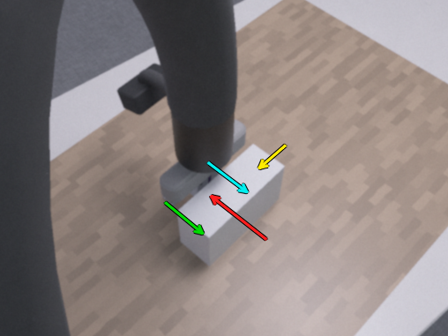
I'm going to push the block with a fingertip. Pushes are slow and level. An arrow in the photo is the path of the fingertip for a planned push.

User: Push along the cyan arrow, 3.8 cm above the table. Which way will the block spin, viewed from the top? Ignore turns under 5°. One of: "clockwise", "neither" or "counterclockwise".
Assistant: clockwise

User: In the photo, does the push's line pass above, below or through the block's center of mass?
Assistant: Above it

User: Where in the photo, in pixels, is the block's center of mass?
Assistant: (231, 204)

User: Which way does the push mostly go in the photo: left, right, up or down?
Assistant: right

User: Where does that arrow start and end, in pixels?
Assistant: From (208, 163) to (246, 191)
